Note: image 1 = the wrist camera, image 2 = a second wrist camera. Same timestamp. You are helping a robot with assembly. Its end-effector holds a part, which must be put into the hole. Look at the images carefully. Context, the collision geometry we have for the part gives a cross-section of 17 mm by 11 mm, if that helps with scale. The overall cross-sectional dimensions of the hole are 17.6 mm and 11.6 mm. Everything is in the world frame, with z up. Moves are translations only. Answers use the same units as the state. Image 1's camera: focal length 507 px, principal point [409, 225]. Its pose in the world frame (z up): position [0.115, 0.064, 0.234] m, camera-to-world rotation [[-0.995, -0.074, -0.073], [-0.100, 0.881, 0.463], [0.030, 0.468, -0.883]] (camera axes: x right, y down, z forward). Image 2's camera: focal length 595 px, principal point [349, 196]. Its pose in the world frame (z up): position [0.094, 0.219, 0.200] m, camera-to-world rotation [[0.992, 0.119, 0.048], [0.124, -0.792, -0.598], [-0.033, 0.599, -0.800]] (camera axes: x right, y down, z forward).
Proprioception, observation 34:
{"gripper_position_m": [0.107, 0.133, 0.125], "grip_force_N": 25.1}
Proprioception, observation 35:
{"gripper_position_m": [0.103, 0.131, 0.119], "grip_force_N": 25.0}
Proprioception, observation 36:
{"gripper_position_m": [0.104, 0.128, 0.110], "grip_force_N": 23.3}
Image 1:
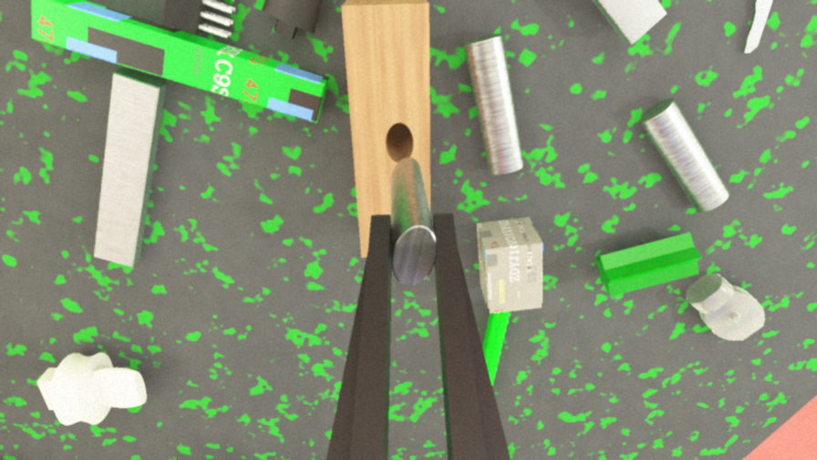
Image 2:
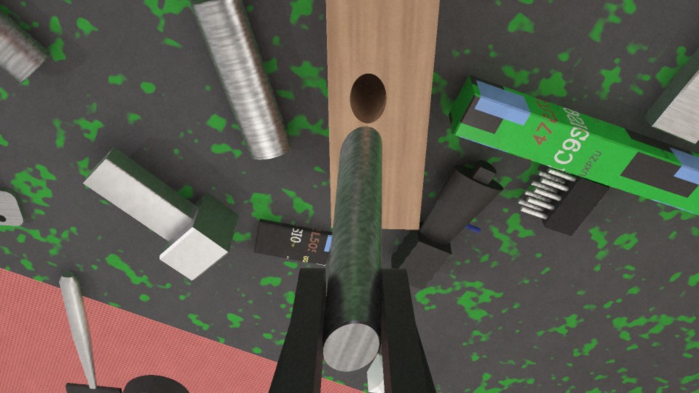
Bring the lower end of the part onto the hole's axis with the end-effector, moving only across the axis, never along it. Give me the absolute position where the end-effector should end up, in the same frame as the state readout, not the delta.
[0.106, 0.126, 0.110]

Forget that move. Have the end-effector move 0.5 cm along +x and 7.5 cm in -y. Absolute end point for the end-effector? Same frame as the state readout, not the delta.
[0.109, 0.053, 0.110]

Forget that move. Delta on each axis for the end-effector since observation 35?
[0.001, -0.003, -0.009]
